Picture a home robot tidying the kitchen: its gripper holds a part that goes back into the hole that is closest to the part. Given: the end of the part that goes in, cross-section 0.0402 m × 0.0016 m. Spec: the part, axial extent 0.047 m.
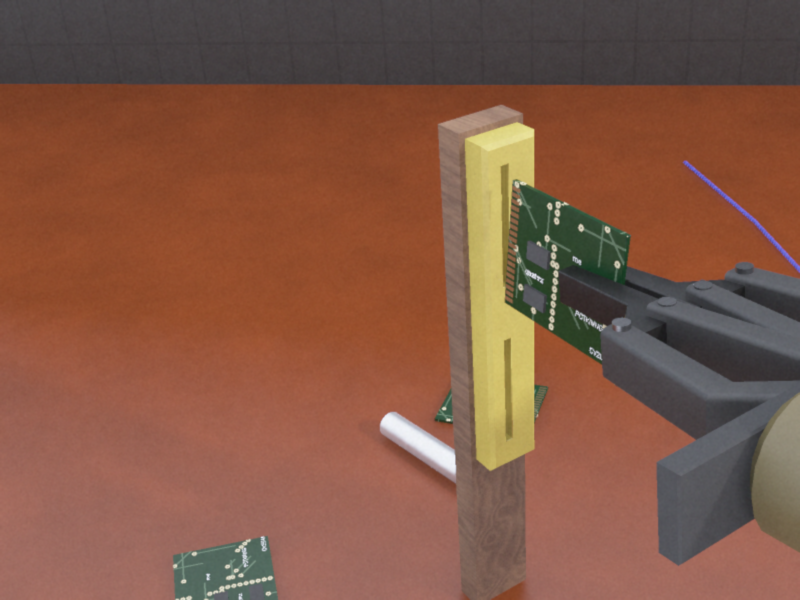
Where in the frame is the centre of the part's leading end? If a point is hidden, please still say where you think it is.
[510, 242]
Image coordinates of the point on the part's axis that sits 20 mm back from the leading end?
[553, 267]
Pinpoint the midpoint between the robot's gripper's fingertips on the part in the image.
[578, 279]
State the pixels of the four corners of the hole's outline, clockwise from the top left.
[501, 166], [508, 163], [510, 284], [503, 287]
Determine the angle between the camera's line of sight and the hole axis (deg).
45.0 deg
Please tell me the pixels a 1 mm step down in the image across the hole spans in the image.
3.3
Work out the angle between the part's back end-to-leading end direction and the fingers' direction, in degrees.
6.4 deg
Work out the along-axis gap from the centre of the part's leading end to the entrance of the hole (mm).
7.3 mm
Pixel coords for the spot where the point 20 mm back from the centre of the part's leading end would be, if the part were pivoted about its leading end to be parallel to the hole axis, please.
[553, 267]
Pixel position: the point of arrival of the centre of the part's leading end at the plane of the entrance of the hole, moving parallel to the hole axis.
[495, 233]
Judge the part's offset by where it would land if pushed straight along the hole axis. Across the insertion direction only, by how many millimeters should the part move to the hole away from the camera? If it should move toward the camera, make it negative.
+2.7 mm
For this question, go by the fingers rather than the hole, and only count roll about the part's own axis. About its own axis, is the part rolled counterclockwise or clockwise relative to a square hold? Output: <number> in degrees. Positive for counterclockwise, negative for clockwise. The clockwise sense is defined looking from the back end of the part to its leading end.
-5.3
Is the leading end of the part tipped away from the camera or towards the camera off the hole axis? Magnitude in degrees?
0.0 deg
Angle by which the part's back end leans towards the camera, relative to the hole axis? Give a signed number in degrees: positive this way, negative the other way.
0.0
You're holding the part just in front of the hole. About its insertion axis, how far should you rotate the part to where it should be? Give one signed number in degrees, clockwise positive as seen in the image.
-5.3°
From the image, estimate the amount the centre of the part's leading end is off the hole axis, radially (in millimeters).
4.3 mm
